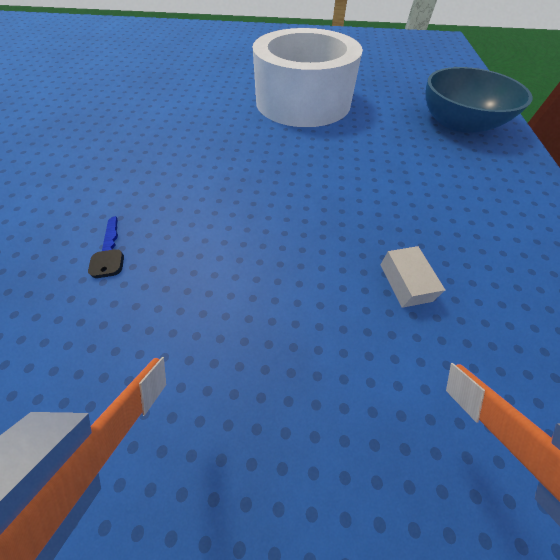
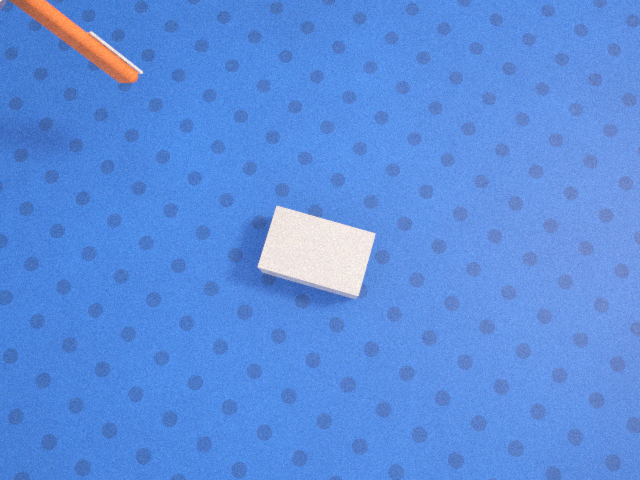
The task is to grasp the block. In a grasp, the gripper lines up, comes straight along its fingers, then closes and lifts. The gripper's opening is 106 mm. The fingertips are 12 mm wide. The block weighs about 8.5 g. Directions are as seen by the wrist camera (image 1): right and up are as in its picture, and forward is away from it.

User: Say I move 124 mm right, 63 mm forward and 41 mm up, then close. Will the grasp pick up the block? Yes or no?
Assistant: No

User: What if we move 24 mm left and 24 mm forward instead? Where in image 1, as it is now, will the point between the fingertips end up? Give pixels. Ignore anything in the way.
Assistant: (248, 355)
